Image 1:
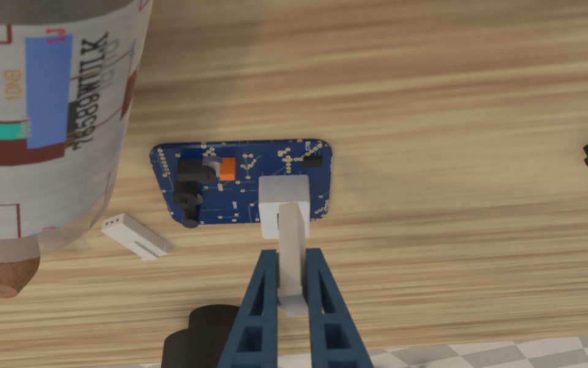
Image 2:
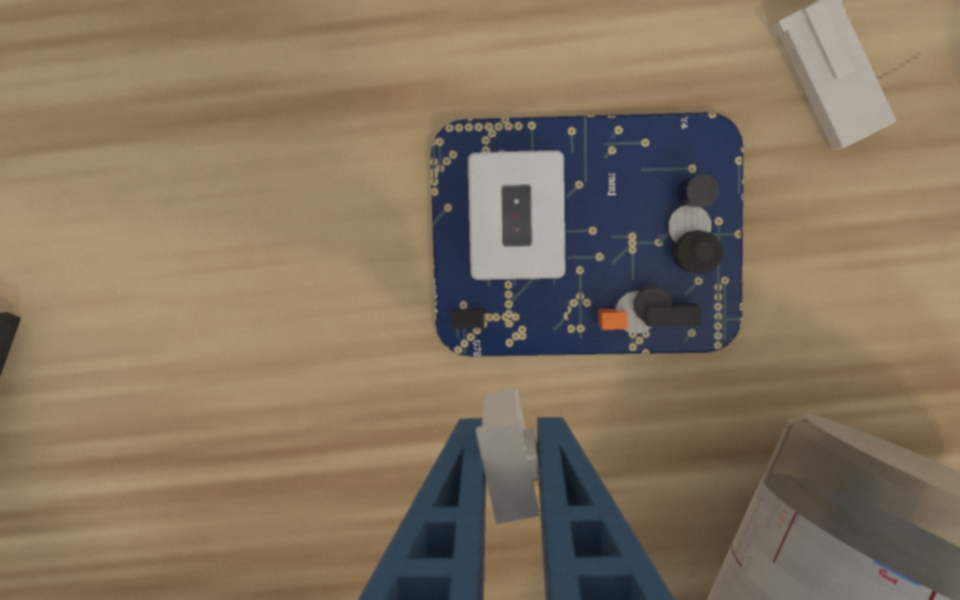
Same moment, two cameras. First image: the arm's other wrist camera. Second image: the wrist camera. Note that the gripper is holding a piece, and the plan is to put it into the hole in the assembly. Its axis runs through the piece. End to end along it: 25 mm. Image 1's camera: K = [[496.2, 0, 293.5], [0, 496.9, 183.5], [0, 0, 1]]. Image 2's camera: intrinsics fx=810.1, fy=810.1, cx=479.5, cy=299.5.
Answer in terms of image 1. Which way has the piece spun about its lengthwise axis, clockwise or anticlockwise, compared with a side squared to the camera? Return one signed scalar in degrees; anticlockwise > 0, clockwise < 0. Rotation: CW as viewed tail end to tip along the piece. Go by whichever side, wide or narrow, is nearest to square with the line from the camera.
+10
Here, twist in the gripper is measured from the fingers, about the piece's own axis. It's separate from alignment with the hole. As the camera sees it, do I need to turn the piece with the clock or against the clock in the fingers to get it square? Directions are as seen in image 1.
with
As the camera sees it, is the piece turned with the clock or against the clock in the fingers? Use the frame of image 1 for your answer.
against
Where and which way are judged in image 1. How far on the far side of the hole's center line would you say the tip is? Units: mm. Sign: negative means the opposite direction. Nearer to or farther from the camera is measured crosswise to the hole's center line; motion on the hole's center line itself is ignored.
-31.9
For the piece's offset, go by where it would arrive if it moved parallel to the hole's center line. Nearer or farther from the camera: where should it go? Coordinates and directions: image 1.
farther
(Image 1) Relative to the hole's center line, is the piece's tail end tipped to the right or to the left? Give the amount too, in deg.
0 degrees
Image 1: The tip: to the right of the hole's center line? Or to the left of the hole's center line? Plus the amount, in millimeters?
2.0 mm right
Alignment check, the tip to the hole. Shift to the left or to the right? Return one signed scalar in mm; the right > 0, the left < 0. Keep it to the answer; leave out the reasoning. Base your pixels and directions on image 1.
-2.0
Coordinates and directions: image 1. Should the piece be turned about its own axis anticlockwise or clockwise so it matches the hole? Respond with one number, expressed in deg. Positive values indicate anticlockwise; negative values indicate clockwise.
-10
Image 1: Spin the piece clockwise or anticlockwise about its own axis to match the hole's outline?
clockwise
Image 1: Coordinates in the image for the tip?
[291, 213]
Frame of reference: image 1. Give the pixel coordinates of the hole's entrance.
[285, 221]
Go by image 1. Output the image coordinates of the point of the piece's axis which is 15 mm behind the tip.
[293, 265]
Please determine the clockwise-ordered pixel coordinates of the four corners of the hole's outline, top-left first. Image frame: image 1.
[276, 213], [292, 212], [293, 230], [277, 230]
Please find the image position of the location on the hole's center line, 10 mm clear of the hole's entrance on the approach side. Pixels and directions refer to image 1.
[285, 248]
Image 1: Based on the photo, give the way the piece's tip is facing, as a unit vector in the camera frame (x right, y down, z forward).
[-0.03, -0.80, 0.60]
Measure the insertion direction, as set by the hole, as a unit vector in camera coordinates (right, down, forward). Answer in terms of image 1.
[-0.03, -0.80, 0.60]
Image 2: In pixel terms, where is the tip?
[507, 422]
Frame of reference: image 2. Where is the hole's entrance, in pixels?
[516, 215]
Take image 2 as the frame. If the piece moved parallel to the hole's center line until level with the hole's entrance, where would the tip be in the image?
[507, 397]
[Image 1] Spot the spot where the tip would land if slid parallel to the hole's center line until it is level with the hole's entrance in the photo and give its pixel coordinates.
[290, 160]
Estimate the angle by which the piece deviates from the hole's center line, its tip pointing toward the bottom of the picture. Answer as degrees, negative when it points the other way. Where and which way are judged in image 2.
0
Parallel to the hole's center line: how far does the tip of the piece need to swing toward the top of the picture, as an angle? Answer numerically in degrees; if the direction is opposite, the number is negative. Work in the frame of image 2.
0
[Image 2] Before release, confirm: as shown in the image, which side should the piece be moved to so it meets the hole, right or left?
Right
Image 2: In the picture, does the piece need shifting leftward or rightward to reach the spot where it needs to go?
It needs shifting rightward.
